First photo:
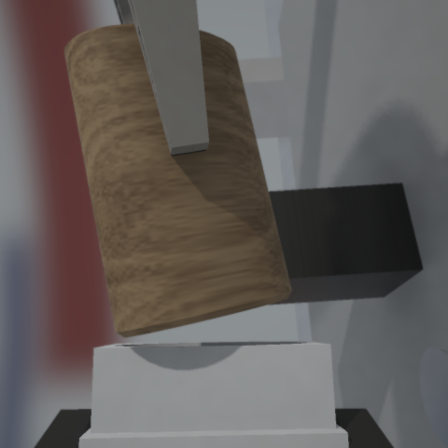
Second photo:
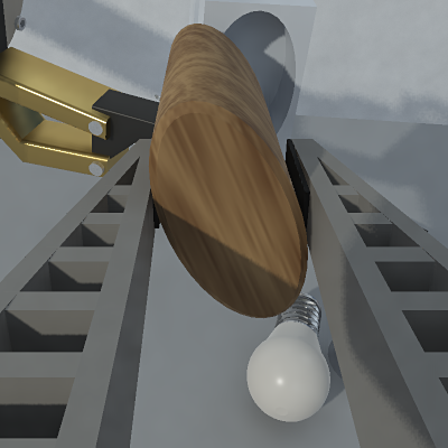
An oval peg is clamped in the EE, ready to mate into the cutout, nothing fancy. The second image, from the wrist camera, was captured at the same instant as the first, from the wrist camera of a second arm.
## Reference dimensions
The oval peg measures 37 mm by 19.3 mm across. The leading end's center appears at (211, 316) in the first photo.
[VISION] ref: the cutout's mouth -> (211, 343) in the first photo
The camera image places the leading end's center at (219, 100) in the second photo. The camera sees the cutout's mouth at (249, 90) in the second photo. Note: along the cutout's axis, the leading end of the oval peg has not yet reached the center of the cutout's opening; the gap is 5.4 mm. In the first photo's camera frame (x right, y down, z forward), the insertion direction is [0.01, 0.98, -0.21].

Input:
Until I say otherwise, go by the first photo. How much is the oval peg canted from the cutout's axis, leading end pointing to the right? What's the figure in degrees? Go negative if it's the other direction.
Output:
+11

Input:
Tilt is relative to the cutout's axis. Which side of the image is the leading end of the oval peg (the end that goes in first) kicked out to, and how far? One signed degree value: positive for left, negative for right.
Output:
-11°

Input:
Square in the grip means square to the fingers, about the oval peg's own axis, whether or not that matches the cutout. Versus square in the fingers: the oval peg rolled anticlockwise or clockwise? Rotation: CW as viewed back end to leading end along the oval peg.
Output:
Anticlockwise

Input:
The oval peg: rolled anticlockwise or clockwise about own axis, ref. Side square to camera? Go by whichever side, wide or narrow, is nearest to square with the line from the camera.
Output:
Anticlockwise

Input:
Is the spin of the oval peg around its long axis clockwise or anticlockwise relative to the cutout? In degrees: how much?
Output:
27° anticlockwise

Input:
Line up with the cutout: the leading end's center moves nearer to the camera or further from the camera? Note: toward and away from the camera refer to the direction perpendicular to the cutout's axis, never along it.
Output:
Further

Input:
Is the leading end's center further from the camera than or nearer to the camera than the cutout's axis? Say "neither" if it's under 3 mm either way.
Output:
Nearer

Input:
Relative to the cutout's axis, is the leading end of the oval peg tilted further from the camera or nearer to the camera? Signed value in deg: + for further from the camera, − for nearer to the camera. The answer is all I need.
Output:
+4

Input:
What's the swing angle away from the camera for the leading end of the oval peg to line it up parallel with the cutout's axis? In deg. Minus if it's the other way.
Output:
-4
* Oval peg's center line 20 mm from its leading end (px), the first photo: (190, 214)
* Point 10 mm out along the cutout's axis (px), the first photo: (211, 294)
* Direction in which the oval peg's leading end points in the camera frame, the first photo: [0.21, 0.97, -0.13]
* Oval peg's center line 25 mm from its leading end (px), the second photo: (223, 142)
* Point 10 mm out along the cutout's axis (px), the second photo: (254, 112)
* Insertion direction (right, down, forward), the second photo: [-0.06, -0.59, 0.80]
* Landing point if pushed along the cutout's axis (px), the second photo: (217, 89)
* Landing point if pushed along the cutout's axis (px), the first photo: (212, 345)
